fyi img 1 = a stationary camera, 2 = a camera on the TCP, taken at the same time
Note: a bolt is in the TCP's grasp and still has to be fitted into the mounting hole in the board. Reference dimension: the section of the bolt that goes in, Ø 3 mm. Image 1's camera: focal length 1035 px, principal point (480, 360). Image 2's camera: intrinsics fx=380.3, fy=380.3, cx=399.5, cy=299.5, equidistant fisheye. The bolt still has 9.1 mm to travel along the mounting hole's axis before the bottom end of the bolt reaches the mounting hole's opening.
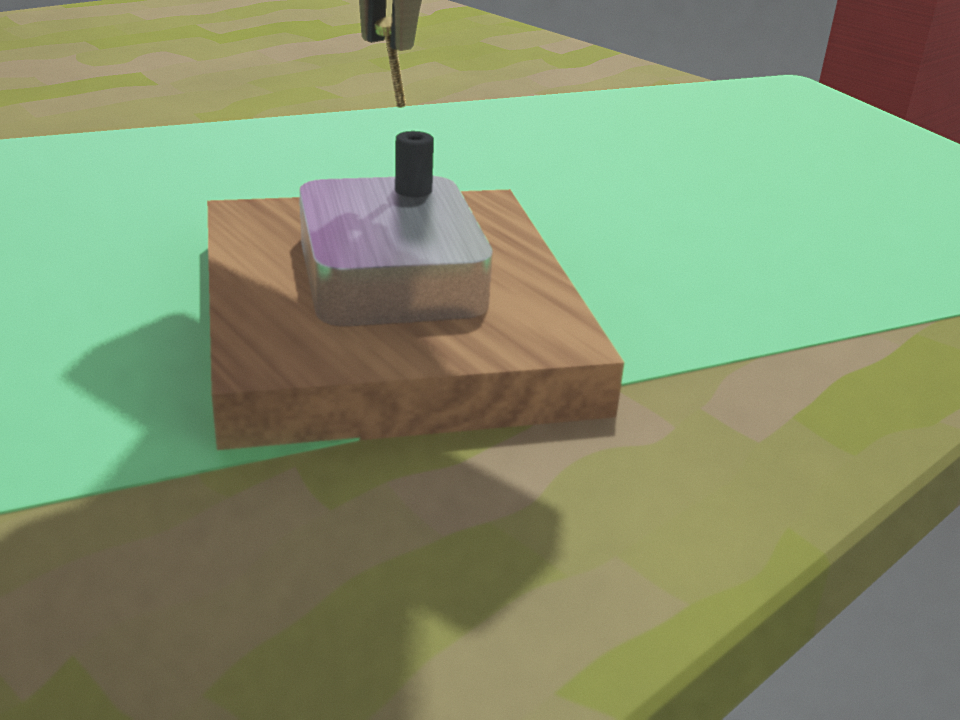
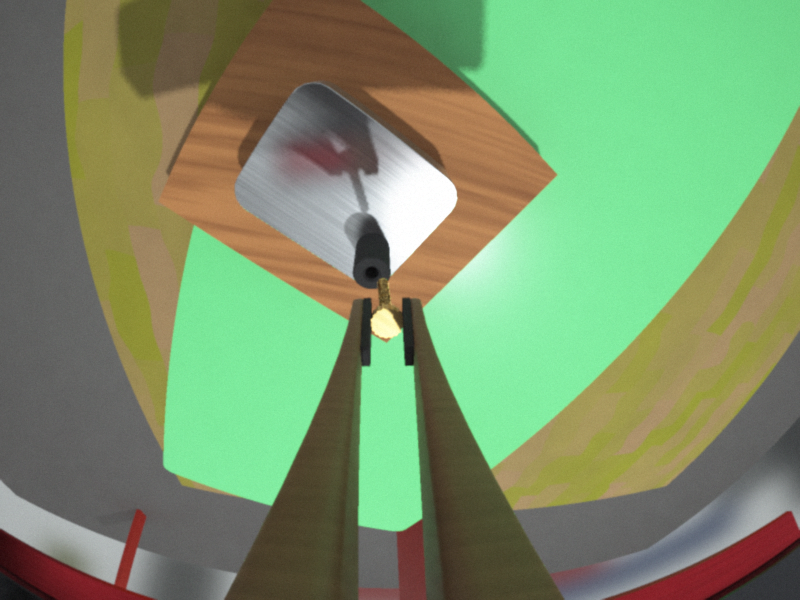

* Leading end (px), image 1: (401, 105)
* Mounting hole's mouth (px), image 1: (414, 136)
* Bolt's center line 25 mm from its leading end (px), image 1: (387, 22)
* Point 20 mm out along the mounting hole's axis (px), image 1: (416, 69)
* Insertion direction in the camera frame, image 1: [-0.05, 0.85, 0.52]
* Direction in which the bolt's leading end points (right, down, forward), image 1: [0.10, 0.77, 0.63]
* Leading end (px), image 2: (382, 282)
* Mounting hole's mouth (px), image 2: (371, 273)
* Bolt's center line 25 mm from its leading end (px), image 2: (387, 323)
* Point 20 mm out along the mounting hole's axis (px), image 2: (370, 314)
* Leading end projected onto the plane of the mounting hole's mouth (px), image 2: (382, 266)
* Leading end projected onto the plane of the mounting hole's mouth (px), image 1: (400, 135)
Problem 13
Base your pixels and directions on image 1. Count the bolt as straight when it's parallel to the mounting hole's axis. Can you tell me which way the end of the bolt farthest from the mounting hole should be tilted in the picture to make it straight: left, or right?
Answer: Right
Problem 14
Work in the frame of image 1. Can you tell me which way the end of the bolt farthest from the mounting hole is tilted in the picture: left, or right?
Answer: Left
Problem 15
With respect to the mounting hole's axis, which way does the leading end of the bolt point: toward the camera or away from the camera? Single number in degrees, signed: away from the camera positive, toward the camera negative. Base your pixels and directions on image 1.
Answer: 8
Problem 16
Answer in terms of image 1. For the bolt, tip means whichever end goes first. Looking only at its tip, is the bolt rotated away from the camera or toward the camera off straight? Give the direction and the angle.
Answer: Away from the camera, 8°
